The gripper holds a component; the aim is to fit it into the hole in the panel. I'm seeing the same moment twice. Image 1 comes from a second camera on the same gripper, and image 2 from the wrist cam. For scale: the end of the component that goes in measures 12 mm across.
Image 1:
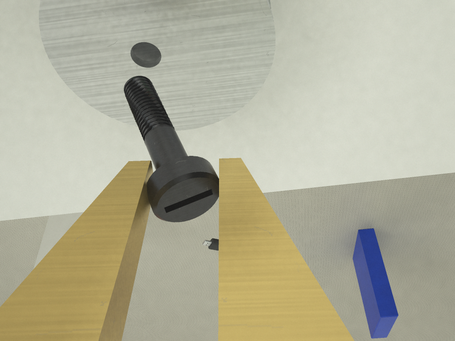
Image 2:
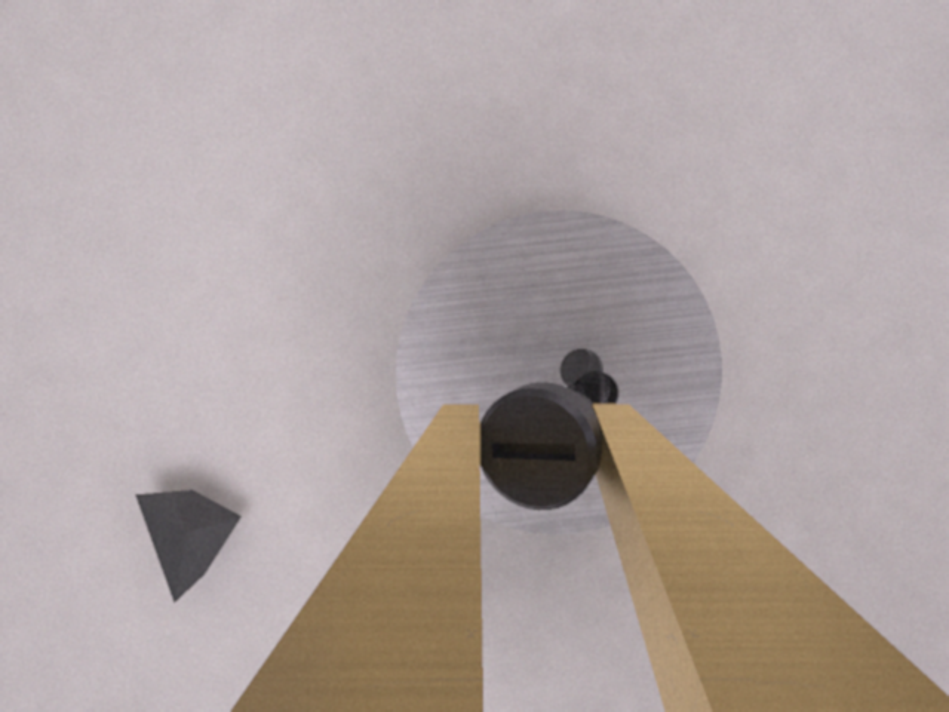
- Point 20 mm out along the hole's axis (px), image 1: (141, 84)
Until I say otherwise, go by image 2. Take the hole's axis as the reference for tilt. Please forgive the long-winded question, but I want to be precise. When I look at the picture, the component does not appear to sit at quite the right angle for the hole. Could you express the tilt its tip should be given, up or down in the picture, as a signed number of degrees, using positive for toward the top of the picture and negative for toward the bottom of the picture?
-2°
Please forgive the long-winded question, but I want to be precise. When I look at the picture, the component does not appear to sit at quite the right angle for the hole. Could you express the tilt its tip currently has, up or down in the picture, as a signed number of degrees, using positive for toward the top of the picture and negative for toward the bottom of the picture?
+2°
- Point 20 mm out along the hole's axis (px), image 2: (593, 378)
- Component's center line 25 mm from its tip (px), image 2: (577, 410)
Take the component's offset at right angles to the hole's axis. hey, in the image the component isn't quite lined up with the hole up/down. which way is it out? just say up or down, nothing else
down
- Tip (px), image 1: (137, 87)
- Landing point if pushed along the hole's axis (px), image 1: (144, 49)
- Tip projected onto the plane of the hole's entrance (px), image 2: (581, 379)
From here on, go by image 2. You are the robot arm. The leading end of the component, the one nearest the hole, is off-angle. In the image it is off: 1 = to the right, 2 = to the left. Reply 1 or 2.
1
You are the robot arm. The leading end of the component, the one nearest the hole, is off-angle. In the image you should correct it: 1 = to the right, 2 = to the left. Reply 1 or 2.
2
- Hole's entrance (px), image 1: (145, 55)
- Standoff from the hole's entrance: 25.6 mm
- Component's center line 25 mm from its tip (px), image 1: (155, 126)
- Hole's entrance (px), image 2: (581, 370)
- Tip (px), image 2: (597, 391)
